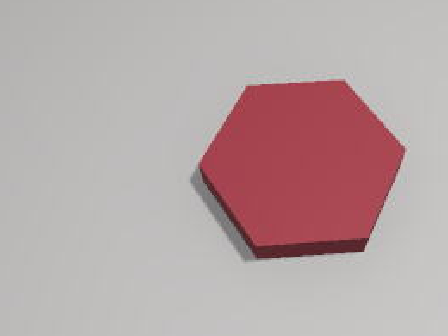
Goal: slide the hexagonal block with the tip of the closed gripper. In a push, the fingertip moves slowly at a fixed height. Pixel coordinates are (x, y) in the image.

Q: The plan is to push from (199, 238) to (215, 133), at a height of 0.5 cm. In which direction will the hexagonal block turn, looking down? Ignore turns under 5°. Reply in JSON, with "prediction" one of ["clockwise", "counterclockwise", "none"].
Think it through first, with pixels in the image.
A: In the image, it goes mostly up.
The center of mass is at (302, 165).
The push's line passes left of the center of mass.
Pushing up, left of the center of mass, turns it clockwise.
Answer: {"prediction": "clockwise"}
